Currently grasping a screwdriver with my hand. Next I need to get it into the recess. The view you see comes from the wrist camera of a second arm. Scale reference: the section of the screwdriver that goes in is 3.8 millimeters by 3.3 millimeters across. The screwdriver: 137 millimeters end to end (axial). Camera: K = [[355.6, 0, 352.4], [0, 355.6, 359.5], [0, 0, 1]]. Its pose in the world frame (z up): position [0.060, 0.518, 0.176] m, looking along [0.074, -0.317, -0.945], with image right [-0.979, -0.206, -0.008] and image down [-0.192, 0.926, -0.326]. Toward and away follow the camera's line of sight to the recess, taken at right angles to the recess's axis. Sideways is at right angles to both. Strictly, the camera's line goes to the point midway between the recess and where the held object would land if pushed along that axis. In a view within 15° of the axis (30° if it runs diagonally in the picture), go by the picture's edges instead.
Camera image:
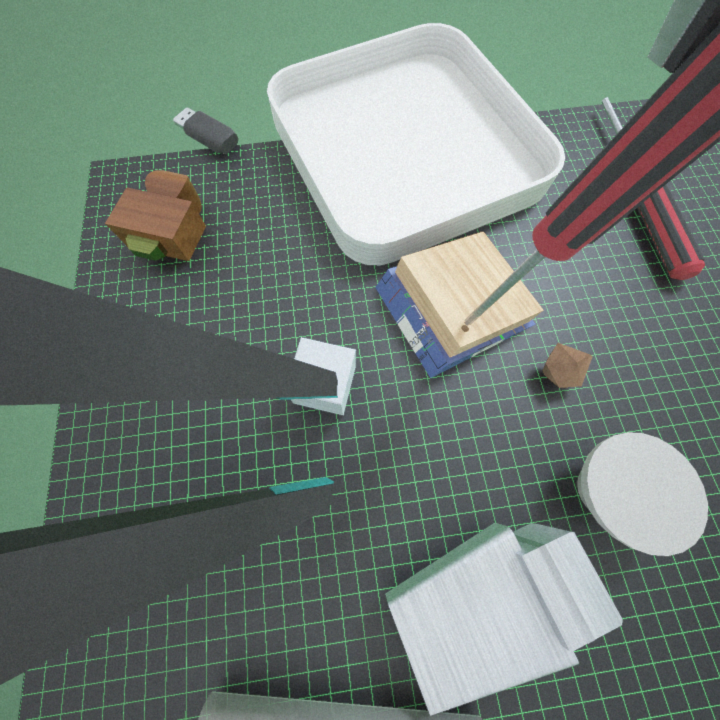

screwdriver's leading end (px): [467, 322]
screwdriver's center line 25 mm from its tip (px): [494, 297]
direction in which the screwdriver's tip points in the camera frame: [-0.14, 0.31, 0.94]
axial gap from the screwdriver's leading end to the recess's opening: 2.2 mm
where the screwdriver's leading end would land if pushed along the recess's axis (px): [465, 324]
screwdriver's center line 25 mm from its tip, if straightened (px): [495, 291]
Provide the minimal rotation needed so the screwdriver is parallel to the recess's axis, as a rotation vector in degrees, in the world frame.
[7, -1, 1]
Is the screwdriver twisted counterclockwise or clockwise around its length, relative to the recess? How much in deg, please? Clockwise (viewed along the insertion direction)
Can't tell exactly from this view: somewhere between 12° counterclockwise and 49° counterclockwise. I'd look again from closer, or from another side.
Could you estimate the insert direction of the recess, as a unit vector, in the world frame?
[0.16, 0.13, -0.98]
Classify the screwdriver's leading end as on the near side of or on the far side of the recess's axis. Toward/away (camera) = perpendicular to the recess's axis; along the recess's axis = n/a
far side
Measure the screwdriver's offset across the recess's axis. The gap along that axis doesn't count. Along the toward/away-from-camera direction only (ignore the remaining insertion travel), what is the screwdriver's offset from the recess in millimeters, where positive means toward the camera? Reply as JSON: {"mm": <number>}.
{"mm": -1.8}
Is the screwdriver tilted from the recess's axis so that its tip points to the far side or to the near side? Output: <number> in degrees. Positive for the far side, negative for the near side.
6
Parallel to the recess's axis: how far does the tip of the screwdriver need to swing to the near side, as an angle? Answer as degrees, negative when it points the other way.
6
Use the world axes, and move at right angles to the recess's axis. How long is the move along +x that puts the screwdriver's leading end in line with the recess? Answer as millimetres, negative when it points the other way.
-0.1
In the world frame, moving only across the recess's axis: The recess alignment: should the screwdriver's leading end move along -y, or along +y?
+y
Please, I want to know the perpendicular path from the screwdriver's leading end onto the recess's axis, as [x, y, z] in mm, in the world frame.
[-0.1, 2.1, 0.3]
